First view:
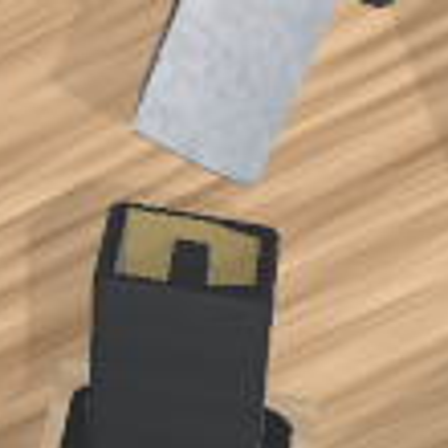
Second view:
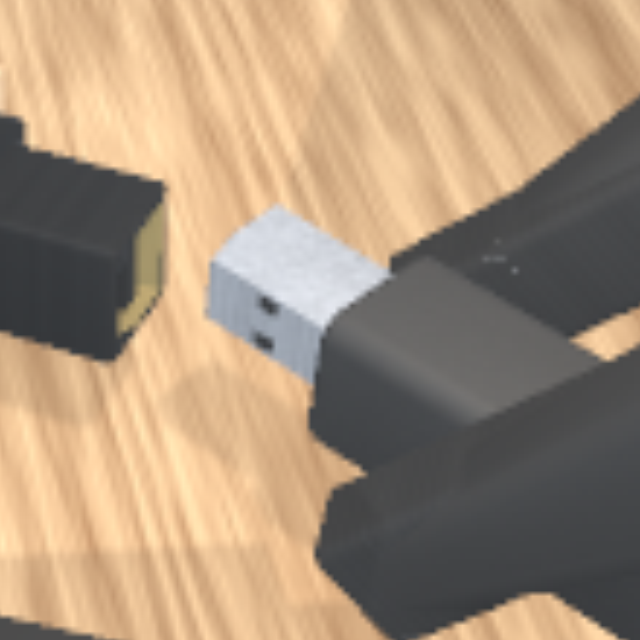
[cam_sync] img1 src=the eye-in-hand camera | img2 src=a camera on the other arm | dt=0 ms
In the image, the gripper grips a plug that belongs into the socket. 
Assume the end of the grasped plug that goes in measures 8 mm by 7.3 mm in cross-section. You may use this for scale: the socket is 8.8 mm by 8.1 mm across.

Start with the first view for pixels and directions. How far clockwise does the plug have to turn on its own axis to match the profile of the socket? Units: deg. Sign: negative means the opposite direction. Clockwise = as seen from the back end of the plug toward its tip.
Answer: 0

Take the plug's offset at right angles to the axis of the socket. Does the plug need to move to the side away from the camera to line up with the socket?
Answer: Yes

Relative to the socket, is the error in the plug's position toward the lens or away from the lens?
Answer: Toward the lens

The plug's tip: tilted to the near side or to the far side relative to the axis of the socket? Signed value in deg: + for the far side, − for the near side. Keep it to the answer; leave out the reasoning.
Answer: -3

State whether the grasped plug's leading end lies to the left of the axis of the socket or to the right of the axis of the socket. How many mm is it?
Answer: 0 mm

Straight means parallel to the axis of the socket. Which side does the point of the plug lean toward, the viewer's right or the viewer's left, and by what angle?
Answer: The viewer's left, 19°

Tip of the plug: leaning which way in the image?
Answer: Left
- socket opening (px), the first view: (189, 250)
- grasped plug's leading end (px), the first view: (196, 141)
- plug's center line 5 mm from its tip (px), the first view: (231, 55)
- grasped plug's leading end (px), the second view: (238, 265)
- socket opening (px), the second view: (141, 274)
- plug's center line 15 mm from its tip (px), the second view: (399, 364)
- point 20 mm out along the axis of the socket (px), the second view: (393, 344)
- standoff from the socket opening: 8 mm
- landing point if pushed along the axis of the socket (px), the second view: (141, 238)
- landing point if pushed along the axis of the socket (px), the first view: (187, 277)
